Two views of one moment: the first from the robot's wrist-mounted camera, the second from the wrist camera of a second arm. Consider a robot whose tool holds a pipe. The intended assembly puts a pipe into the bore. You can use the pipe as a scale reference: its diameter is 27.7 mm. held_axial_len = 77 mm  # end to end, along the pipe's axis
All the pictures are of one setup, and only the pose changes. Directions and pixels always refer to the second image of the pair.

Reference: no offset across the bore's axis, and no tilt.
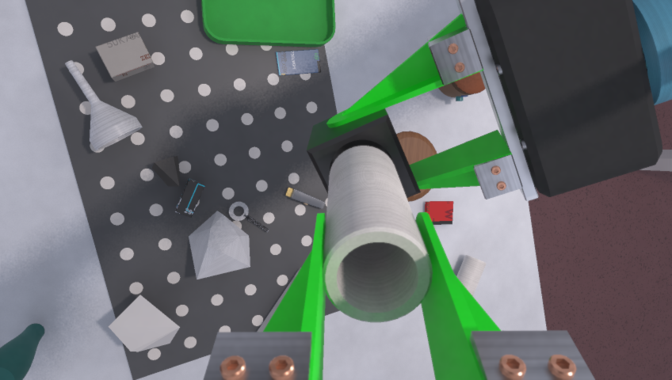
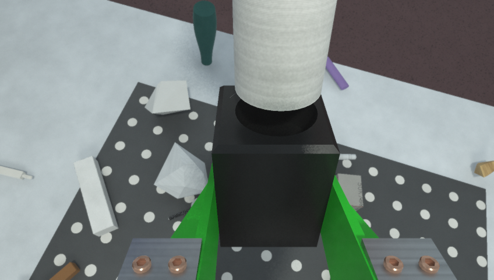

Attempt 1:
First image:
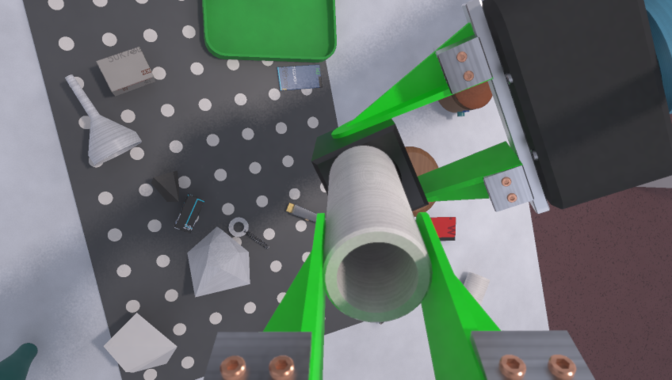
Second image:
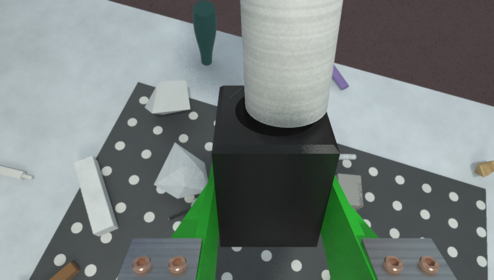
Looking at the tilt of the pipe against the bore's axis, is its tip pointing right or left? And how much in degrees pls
2.1° right
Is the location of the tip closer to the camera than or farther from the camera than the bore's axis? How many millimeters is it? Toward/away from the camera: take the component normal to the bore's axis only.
1.6 mm farther
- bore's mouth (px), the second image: (276, 110)
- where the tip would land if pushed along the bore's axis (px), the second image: (285, 108)
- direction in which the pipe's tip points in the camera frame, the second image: [0.04, 0.77, 0.63]

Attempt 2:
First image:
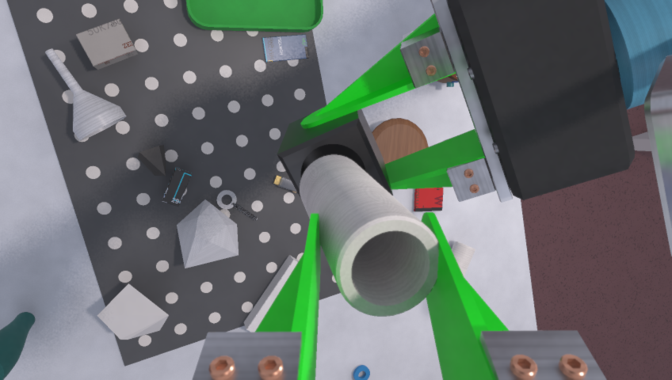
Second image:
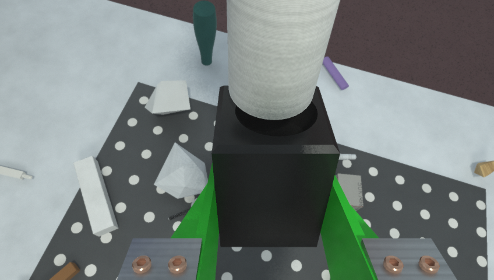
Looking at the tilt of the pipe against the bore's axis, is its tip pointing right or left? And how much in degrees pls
3.1° left
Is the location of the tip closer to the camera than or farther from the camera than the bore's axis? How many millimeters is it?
0.8 mm farther
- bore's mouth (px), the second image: (276, 110)
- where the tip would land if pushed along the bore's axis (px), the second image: (269, 108)
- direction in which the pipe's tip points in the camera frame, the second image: [-0.03, 0.59, 0.81]

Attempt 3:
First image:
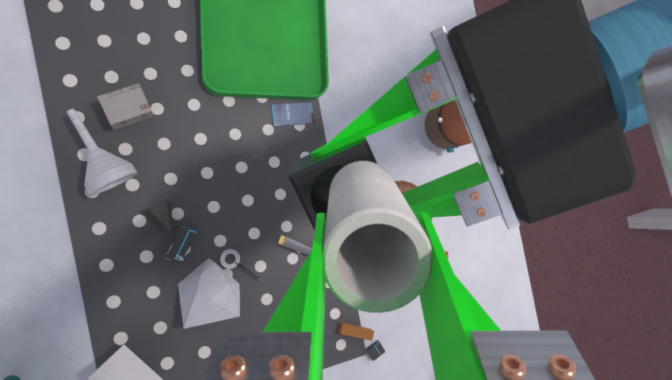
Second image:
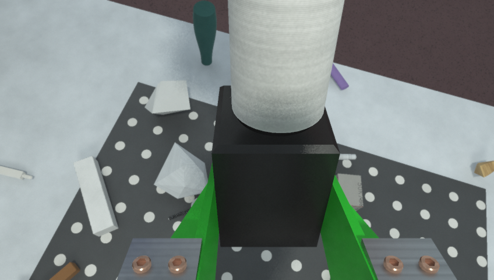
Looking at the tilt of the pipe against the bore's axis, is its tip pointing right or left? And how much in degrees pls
0.0°
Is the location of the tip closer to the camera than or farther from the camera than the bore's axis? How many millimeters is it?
9.1 mm closer
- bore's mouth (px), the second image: (276, 110)
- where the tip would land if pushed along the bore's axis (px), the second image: (275, 126)
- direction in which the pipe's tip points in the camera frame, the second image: [0.00, 0.76, 0.65]

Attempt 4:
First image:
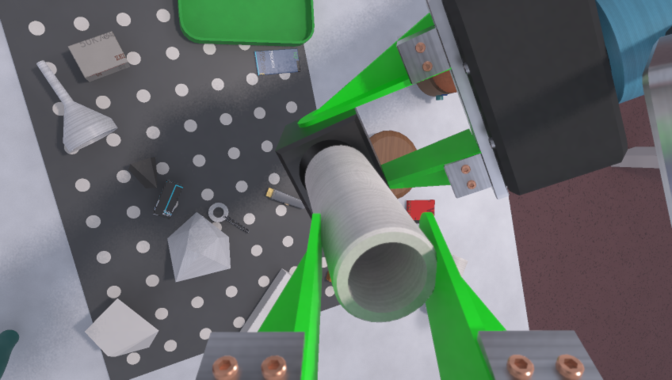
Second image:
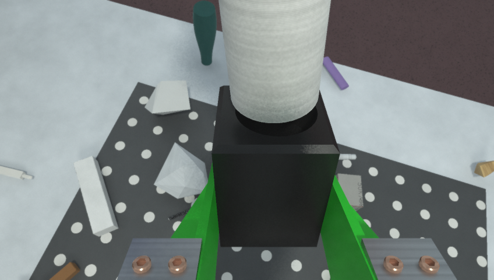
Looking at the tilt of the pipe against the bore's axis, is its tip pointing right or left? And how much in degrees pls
2.8° right
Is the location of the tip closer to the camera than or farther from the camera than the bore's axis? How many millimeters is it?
2.7 mm closer
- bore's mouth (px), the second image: (276, 110)
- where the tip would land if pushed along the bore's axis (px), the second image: (272, 114)
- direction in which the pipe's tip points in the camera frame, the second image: [0.06, 0.68, 0.73]

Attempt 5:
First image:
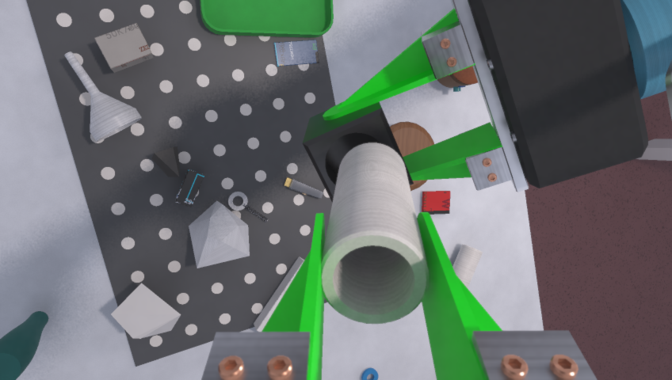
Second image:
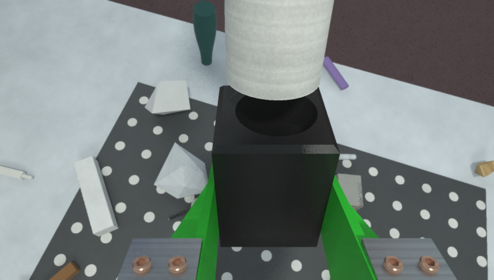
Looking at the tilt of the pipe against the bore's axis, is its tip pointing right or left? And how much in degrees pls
0.9° left
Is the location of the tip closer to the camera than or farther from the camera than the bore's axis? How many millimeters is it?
5.6 mm closer
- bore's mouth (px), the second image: (276, 110)
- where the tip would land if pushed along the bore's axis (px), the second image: (270, 119)
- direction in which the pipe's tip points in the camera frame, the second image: [-0.02, 0.80, 0.60]
